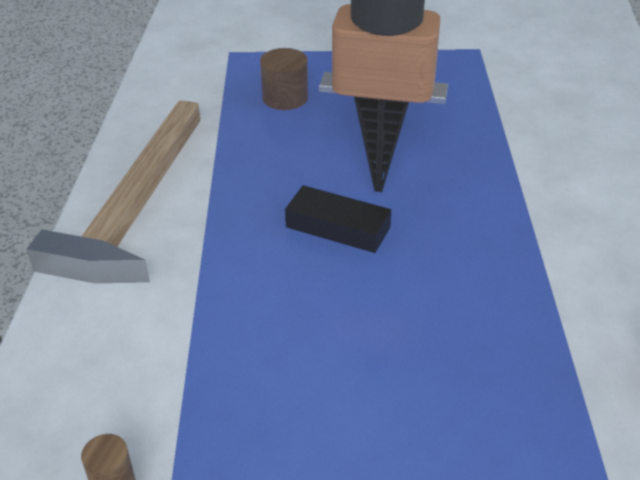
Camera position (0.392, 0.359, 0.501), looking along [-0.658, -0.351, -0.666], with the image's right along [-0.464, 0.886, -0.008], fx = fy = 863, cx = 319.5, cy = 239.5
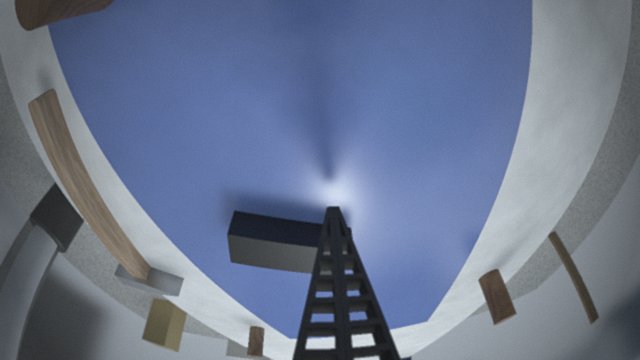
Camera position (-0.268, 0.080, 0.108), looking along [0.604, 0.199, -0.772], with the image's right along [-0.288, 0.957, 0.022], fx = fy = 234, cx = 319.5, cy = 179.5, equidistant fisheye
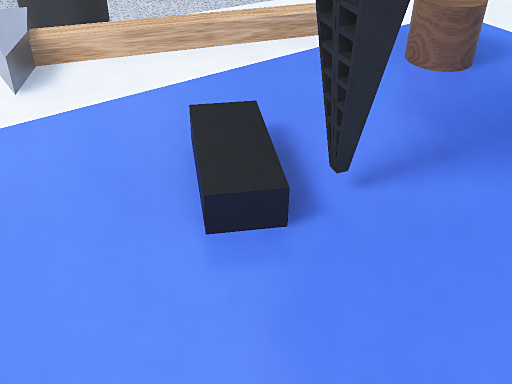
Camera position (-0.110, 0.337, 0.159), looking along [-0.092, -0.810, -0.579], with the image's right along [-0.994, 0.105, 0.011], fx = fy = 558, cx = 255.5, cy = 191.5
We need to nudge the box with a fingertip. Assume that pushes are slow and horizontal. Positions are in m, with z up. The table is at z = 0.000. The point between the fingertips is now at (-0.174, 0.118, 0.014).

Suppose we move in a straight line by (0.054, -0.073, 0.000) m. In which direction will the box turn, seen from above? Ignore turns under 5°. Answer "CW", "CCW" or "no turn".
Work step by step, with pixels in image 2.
The push goes from (332, 209) to (212, 238).
In image 2, it goes mostly left.
The center of mass is at (289, 246).
The push's line passes above the center of mass.
Pushing left, above the center of mass, turns it counterclockwise.
Answer: CCW

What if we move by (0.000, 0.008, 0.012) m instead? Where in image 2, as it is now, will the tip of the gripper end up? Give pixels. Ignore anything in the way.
(347, 228)

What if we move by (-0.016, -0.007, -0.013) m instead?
(328, 172)
